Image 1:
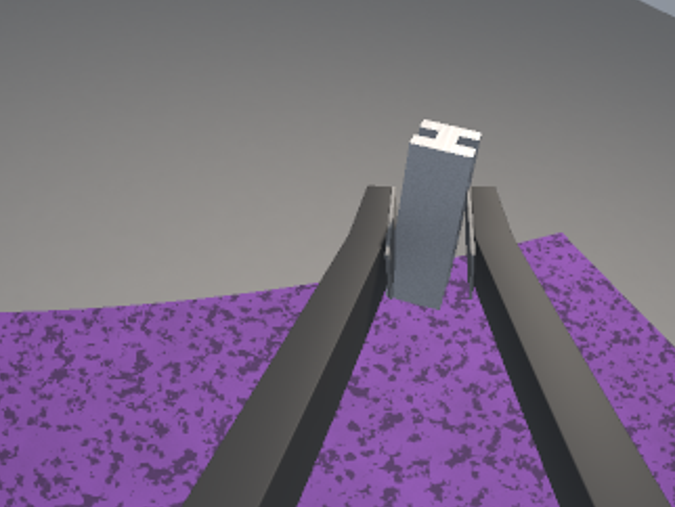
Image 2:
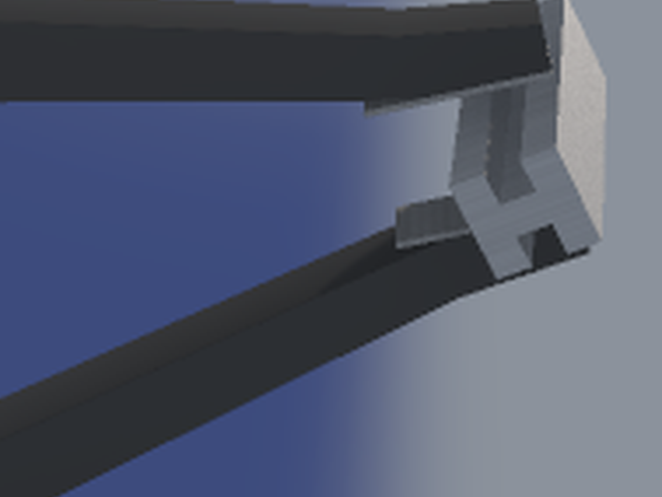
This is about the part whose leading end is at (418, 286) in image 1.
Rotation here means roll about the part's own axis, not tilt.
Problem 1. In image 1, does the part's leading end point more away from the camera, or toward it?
away
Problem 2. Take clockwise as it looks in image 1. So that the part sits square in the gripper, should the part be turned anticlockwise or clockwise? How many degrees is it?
anticlockwise, 12 degrees
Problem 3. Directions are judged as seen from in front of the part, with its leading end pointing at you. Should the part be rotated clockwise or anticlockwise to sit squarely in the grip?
clockwise
